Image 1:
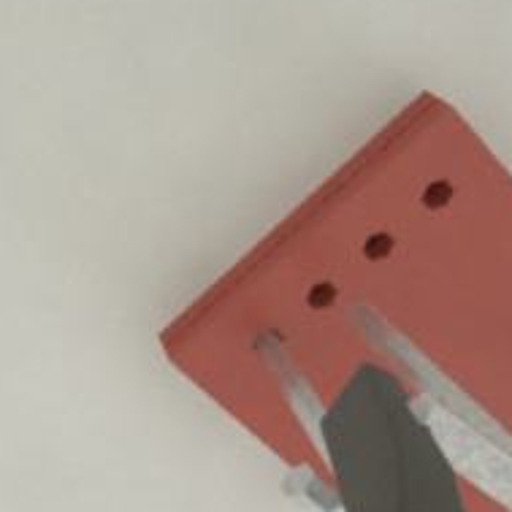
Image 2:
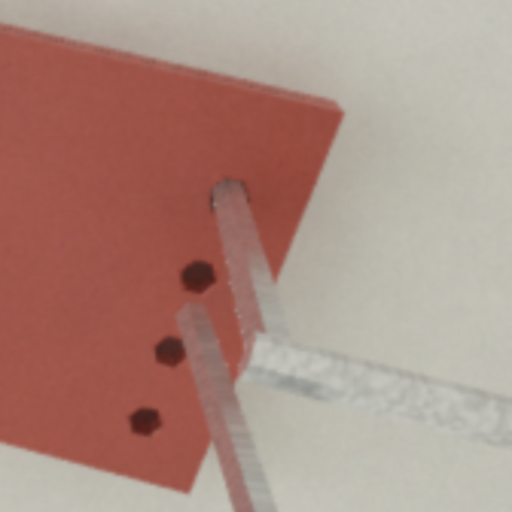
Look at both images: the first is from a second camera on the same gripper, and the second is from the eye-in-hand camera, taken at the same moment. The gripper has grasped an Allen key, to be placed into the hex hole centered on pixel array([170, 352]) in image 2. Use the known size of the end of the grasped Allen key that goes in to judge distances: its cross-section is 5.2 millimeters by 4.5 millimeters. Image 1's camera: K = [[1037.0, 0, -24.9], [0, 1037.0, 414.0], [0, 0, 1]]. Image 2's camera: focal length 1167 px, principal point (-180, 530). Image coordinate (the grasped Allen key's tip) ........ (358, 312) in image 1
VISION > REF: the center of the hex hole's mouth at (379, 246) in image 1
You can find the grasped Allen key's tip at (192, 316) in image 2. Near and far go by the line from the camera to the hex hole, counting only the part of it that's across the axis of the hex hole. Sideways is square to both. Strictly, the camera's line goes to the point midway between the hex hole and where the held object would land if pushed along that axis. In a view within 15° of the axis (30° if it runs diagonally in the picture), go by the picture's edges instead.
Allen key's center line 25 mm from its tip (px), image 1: (410, 362)
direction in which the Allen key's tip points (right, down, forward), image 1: [0.00, -0.41, 0.91]
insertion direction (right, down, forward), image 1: [-0.04, -0.51, 0.86]
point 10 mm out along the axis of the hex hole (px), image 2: (172, 374)
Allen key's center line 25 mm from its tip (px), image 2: (215, 387)
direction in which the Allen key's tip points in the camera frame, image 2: [0.14, -0.54, 0.83]
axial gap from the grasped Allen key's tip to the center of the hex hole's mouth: 11.4 mm
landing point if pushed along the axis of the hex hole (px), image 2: (189, 294)
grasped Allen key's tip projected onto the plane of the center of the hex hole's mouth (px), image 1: (336, 286)
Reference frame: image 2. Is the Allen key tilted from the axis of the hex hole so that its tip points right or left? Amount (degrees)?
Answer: 5° left
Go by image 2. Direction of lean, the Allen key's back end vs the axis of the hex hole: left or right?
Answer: right
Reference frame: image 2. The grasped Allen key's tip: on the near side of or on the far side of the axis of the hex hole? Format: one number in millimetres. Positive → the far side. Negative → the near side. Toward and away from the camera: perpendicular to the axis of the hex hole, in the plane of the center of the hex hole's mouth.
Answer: -9.6
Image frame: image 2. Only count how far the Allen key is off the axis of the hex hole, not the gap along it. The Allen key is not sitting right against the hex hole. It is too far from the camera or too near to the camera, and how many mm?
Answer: Too near to the camera, by 9.6 mm.
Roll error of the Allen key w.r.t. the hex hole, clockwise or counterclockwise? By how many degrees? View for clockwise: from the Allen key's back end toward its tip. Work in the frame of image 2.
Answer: 8° counterclockwise
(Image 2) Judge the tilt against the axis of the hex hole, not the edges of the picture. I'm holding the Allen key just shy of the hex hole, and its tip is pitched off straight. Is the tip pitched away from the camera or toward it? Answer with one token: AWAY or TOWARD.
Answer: TOWARD
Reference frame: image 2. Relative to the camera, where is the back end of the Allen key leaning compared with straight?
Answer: Away from the camera
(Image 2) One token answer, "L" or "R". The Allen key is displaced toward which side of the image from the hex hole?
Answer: R
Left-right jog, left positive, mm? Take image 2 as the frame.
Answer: 3.7 mm
